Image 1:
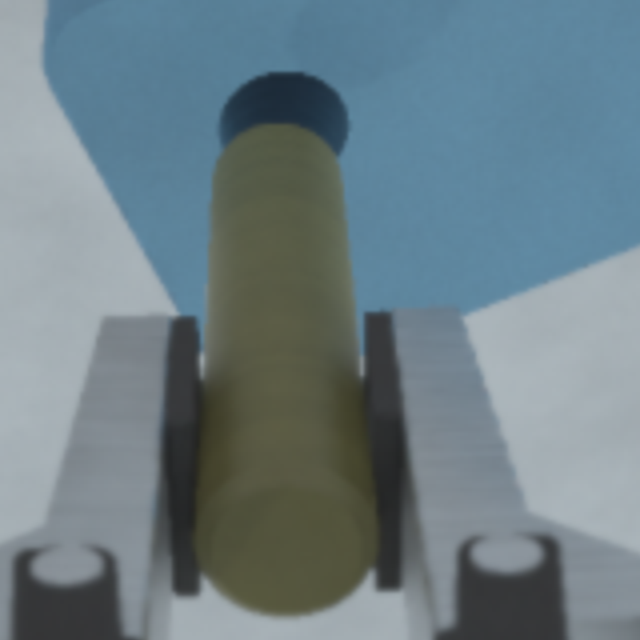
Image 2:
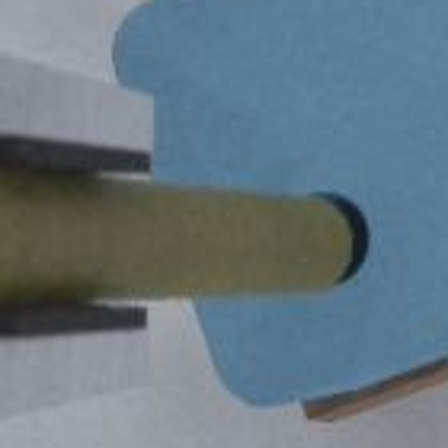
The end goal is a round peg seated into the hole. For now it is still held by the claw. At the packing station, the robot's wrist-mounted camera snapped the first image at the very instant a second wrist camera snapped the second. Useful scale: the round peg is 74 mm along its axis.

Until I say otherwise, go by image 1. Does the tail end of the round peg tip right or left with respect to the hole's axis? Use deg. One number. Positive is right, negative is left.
-2
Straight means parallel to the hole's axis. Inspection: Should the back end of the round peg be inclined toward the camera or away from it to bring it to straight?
The back end should be inclined 10° away from the camera.
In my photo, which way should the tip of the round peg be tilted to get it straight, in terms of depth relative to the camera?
Toward the camera
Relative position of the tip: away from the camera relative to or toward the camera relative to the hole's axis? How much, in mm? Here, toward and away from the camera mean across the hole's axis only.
Away, 1.3 mm
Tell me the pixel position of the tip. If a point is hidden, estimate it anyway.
[277, 179]
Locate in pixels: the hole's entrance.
[283, 128]
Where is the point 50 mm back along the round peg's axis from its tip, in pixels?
[283, 402]
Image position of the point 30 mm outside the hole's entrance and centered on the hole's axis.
[302, 287]
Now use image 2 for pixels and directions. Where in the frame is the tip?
[313, 245]
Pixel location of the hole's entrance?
[323, 239]
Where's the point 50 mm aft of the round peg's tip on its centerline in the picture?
[74, 238]
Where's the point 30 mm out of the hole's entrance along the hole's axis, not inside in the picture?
[245, 226]
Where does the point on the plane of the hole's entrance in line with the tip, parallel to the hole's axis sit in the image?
[332, 247]
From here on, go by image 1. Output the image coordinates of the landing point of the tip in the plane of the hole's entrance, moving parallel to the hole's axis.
[272, 139]
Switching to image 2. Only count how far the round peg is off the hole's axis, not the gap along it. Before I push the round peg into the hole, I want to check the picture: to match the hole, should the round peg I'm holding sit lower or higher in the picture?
higher
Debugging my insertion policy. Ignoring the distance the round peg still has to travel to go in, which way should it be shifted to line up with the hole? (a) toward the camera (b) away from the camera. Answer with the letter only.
b
